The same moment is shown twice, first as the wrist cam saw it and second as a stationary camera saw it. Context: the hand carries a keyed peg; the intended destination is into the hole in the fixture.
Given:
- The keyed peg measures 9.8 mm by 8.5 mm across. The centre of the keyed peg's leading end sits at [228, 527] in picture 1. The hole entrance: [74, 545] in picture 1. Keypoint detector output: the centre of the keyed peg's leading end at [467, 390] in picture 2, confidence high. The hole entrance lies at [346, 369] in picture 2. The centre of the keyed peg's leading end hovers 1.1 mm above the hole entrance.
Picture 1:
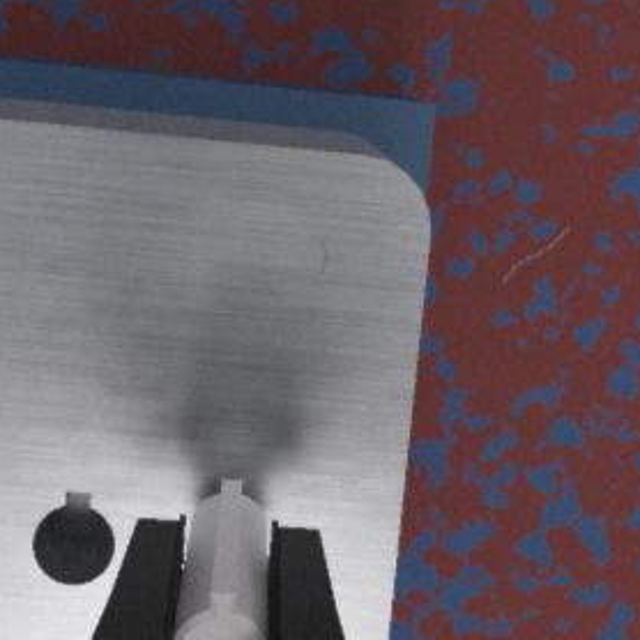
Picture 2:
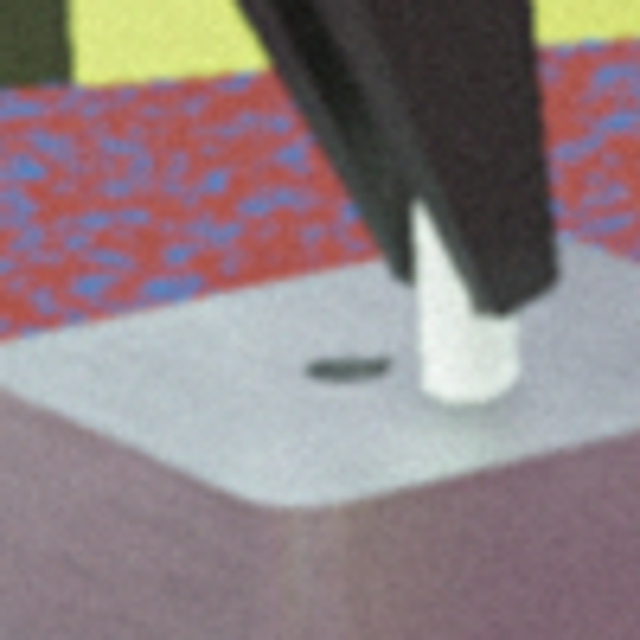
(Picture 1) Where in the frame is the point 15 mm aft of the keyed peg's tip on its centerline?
[223, 598]

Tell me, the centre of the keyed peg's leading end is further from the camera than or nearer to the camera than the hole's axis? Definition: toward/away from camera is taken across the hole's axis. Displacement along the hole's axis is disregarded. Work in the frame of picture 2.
nearer

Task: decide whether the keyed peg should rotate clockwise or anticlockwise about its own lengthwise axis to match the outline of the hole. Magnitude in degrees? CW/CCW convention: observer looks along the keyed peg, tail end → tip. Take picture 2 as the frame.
1.6° clockwise

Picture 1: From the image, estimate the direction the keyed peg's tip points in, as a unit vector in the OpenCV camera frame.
[-0.02, -0.04, 1.00]

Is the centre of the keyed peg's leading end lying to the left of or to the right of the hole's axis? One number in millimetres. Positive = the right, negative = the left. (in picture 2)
12

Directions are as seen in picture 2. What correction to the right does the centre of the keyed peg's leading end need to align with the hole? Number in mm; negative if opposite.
-12

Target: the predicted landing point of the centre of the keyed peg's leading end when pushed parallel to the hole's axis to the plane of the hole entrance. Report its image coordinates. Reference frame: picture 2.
[468, 400]

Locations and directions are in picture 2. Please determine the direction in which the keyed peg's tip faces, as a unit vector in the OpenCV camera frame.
[0.02, 0.89, 0.46]

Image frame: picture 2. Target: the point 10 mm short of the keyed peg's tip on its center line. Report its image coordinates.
[462, 295]

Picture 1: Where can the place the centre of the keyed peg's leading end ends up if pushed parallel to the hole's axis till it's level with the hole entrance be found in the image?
[229, 523]
